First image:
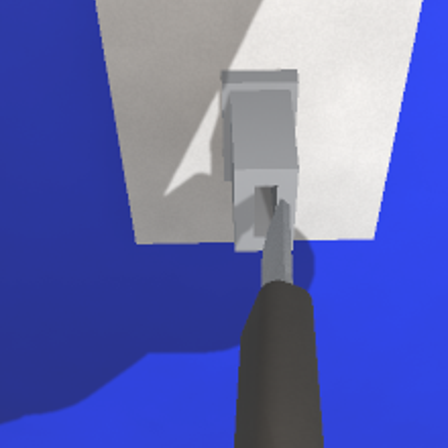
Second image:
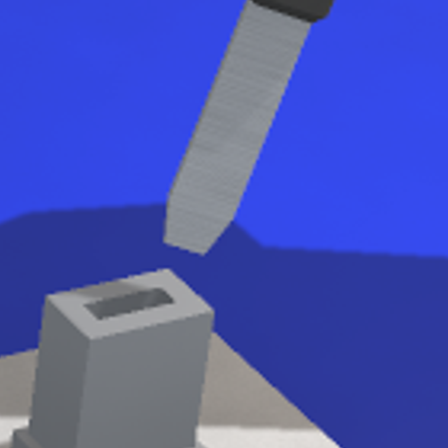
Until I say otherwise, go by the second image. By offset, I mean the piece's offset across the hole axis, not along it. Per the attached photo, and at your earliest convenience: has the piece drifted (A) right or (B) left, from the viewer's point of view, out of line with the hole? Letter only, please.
A
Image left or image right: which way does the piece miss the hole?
Image right
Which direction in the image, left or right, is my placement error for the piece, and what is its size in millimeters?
Right, 8.1 mm
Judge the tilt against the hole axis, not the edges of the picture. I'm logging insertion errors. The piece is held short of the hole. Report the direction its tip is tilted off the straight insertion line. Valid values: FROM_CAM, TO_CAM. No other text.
TO_CAM
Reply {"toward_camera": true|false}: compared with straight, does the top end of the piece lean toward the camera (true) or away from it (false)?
{"toward_camera": false}
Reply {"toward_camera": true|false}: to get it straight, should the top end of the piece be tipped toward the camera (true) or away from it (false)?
{"toward_camera": true}
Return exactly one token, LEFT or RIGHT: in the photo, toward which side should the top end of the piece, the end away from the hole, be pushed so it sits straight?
LEFT
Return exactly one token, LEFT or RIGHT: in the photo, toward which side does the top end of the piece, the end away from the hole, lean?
RIGHT
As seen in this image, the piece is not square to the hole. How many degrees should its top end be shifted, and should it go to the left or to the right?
14 degrees, to the left
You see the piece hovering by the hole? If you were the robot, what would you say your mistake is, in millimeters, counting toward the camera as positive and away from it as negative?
-4.1 mm
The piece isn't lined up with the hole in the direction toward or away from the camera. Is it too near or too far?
Too far
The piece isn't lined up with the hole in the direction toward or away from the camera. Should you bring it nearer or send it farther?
Nearer
